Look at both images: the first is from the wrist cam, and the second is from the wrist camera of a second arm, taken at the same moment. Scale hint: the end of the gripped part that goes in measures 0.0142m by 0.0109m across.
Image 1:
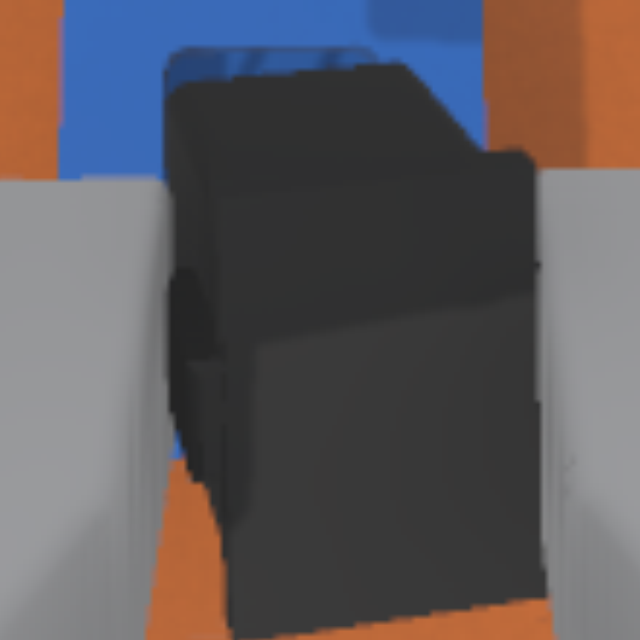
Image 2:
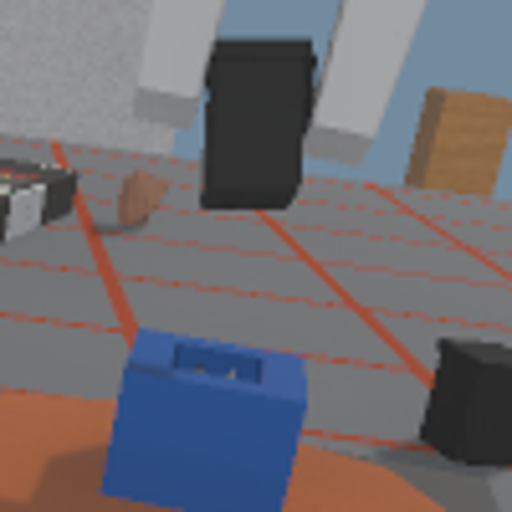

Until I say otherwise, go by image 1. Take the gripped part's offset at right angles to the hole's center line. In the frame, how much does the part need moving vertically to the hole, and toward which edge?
1.6 mm, toward the top edge
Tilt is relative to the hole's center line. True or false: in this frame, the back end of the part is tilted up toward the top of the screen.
False
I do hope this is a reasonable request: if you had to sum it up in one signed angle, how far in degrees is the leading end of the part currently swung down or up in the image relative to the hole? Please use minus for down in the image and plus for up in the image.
+17°
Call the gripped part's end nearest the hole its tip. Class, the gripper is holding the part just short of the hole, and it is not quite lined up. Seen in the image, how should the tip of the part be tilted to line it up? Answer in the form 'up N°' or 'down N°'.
down 17°
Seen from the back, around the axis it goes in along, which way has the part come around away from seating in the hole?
Counterclockwise
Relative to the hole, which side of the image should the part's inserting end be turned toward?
Right
